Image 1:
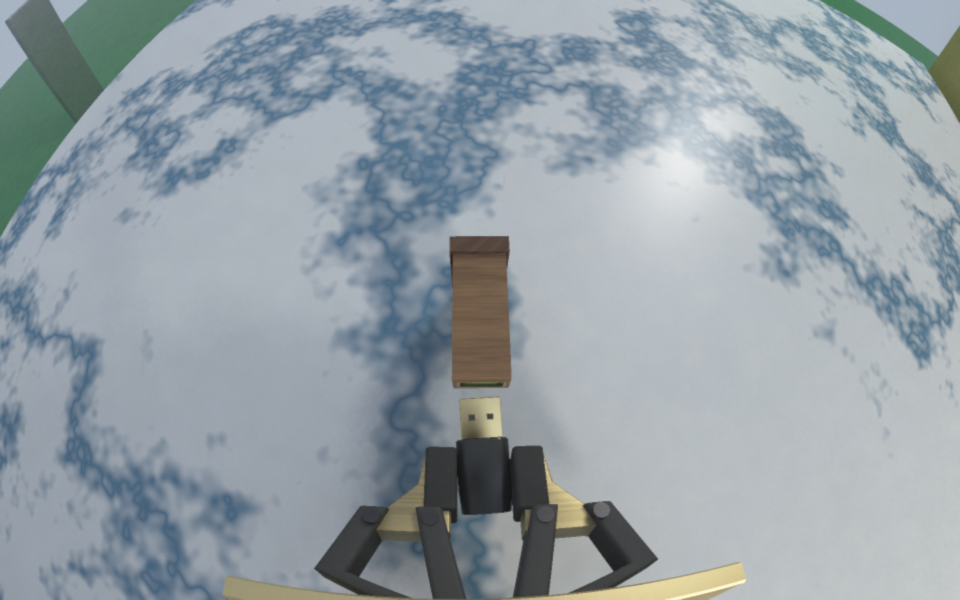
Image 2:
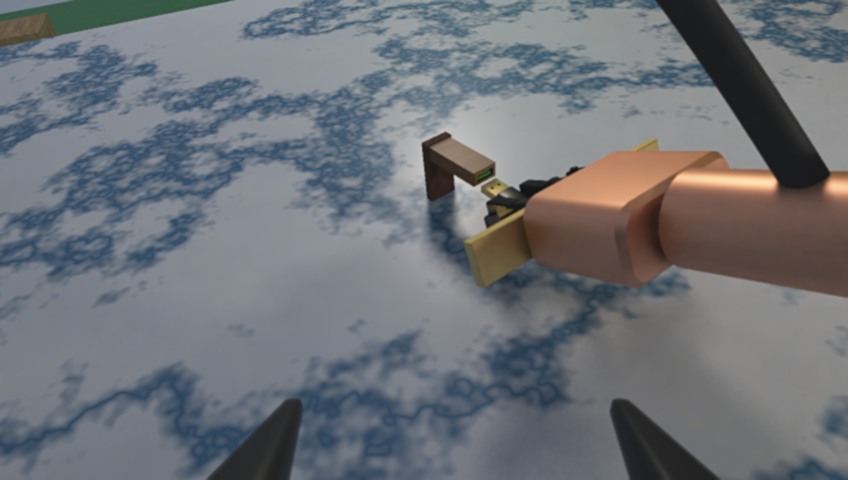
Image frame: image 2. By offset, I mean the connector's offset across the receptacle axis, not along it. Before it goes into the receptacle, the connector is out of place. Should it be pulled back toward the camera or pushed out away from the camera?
Pulled back
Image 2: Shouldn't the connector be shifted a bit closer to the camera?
Yes
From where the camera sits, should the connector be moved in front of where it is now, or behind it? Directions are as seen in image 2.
in front
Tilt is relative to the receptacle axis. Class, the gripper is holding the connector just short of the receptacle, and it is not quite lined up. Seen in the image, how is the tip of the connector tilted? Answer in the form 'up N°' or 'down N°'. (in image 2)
up 2°
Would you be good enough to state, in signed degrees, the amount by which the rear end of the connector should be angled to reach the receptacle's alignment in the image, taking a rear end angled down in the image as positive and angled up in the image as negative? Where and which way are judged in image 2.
-2°
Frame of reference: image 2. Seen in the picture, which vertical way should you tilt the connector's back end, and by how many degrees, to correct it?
Up, 2°
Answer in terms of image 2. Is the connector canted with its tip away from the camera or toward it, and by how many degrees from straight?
Tip toward the camera, 6°
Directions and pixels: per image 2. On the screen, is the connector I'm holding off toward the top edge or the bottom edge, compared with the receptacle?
bottom
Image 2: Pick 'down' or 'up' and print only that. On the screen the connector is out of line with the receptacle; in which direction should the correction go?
up
